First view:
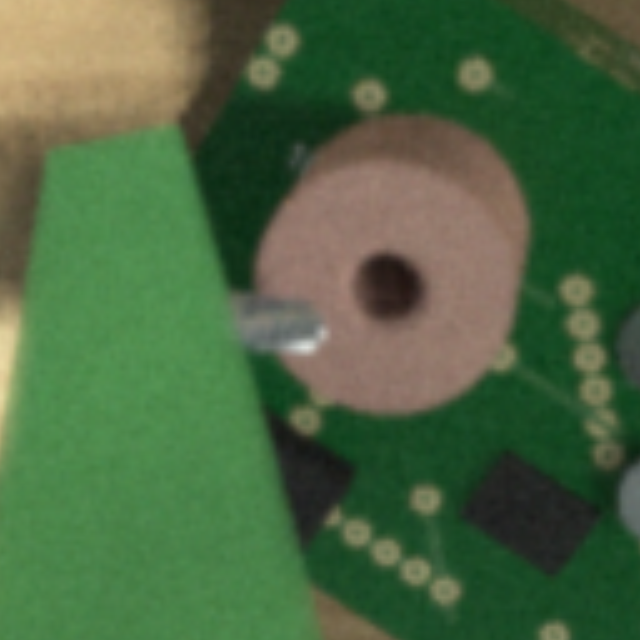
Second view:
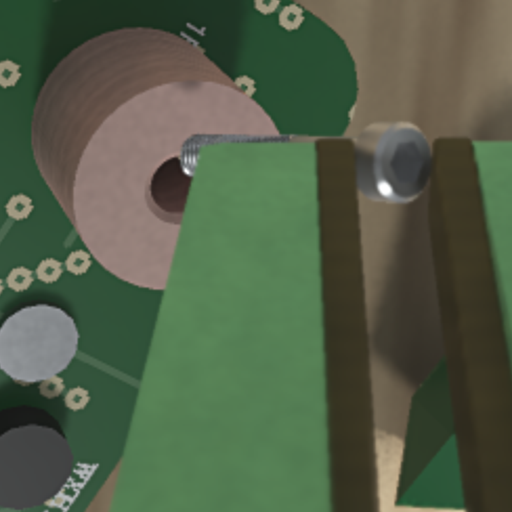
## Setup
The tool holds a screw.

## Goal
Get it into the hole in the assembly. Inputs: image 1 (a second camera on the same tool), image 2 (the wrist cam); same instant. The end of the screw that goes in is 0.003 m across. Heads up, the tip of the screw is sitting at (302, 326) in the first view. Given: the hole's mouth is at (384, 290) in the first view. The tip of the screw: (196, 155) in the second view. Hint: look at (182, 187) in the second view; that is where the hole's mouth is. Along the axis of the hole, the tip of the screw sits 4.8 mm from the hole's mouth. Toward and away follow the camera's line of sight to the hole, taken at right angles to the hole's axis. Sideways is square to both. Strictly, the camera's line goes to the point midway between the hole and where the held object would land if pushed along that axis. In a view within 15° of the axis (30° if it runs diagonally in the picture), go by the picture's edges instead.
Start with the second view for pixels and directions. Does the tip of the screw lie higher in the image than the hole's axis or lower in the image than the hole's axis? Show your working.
Tip at (196, 155), hole at (182, 187)
Gap along the axis ≈ 4.8 mm
Pushed straight in, it lands at (174, 132)
Its miss has a component of 56.3 px toward the top of the picture
Scale that way ≈ 13.26 px/mm
Offset = 56.3 / 13.26 = 4.2 mm
Answer: Higher
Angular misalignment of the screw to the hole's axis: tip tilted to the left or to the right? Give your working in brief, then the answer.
Tip at (196, 155)
10 mm back along its center line: (293, 159)
If it were straight, that would be at (246, 211)
The difference has a component of 53.8 px to the right
At about 15.31 px/mm, that's 53.8 / 15.31 = 3.5 mm
Its back end leans asin(3.5 / 10) = 20° that way, so its tip points to the left
Answer: Left
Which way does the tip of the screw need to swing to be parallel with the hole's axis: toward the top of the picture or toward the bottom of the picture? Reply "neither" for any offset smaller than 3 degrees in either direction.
Up
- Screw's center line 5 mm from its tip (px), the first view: (263, 323)
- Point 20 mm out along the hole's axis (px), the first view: (332, 411)
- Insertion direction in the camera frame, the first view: [0.32, -0.30, 0.90]
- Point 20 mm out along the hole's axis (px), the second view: (282, 307)
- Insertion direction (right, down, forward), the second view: [-0.34, -0.34, 0.87]
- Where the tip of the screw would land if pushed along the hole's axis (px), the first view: (316, 300)
